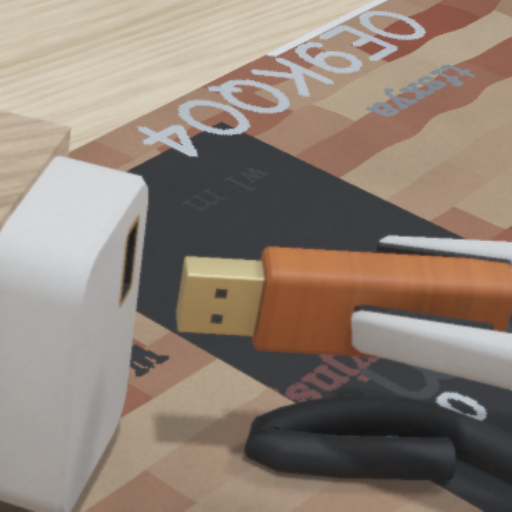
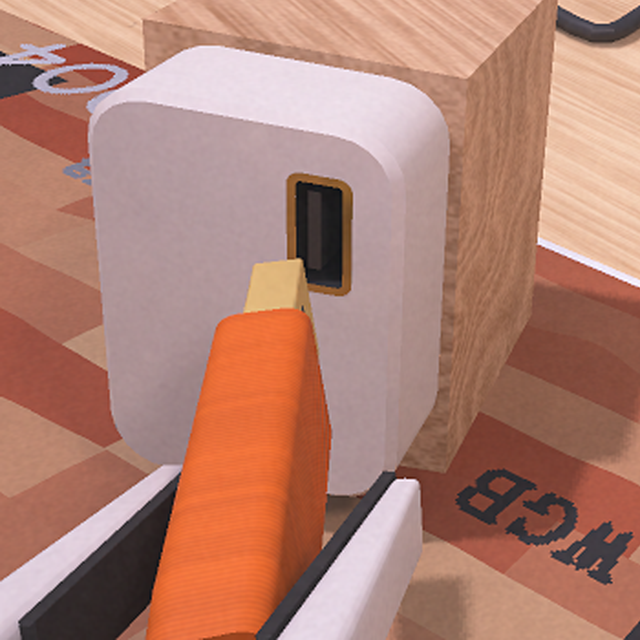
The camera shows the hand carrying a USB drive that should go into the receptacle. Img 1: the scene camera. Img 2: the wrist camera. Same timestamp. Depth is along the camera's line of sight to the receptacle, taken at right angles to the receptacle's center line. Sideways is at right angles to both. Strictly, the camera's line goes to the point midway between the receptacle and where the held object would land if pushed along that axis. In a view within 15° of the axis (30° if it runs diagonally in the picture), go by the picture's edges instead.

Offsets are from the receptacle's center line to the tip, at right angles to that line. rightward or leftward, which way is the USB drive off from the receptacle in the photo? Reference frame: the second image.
rightward
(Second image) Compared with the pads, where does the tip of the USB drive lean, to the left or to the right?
left
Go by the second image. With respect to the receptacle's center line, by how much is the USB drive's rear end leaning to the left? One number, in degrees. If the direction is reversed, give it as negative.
-17
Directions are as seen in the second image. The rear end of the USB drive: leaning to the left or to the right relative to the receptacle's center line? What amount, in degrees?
right, 17 degrees
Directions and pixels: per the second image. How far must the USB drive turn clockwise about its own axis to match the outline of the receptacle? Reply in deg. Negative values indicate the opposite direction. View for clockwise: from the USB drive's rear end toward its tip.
8
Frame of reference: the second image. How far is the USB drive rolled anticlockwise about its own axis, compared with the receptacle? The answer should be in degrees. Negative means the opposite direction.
8
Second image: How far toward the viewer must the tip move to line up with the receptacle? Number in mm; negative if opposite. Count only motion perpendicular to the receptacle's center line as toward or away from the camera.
3
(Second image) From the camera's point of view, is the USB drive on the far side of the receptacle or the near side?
The far side
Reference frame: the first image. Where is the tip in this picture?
(181, 294)
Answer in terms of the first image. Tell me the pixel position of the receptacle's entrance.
(129, 261)
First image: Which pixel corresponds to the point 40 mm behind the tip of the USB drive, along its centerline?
(439, 309)
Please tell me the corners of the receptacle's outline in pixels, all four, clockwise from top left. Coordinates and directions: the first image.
(137, 219), (130, 286), (120, 302), (127, 235)
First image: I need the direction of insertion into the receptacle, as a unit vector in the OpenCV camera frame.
[-0.92, -0.22, 0.31]
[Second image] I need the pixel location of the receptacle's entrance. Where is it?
(319, 235)
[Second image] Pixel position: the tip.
(287, 309)
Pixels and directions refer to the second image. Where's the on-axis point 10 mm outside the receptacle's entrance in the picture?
(274, 283)
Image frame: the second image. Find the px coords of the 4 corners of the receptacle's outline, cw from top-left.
(295, 180), (343, 188), (342, 289), (296, 281)
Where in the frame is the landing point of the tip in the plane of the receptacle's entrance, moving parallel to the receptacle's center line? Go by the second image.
(325, 267)
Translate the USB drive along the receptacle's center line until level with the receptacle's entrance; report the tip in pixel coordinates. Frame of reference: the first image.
(128, 280)
